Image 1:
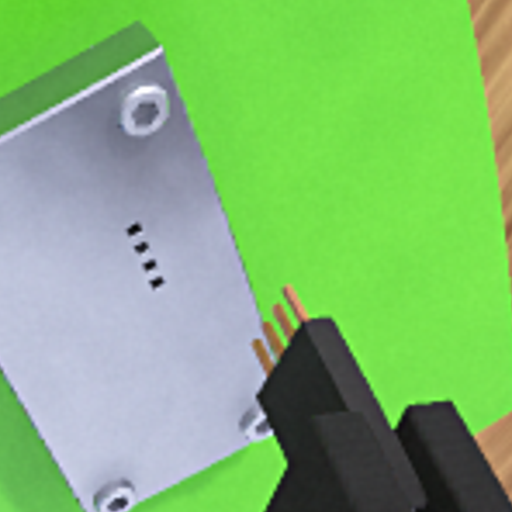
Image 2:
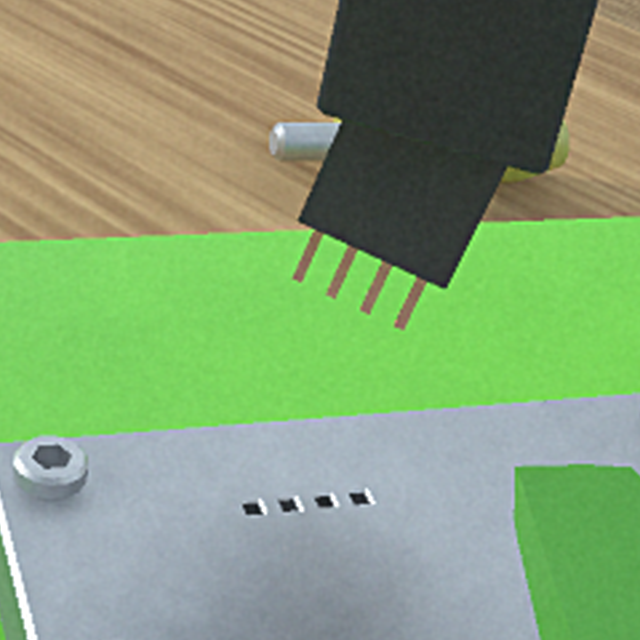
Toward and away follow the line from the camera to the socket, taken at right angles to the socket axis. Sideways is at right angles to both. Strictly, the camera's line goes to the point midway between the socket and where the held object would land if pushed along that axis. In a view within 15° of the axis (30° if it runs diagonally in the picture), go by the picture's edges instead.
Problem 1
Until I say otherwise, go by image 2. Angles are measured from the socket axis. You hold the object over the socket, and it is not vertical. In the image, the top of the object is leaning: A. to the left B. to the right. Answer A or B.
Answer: B
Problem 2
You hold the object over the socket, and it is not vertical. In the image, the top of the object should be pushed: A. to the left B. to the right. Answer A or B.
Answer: A
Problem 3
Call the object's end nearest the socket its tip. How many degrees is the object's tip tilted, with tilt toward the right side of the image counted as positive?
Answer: -12°
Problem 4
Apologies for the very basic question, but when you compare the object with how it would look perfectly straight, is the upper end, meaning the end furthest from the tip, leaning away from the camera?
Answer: Yes
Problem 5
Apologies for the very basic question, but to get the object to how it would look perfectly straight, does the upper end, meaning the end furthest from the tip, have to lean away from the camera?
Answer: No
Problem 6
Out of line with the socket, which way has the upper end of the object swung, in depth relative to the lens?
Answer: Away from the lens
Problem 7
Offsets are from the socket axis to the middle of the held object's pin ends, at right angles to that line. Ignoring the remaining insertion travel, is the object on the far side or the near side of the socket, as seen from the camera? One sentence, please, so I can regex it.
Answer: It is on the far side.
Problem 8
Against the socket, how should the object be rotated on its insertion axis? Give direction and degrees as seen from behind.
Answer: Anticlockwise 32°
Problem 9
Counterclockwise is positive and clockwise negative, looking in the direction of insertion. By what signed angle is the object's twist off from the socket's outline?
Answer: -32°
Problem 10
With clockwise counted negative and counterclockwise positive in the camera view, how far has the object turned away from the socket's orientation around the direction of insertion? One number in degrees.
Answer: -32°
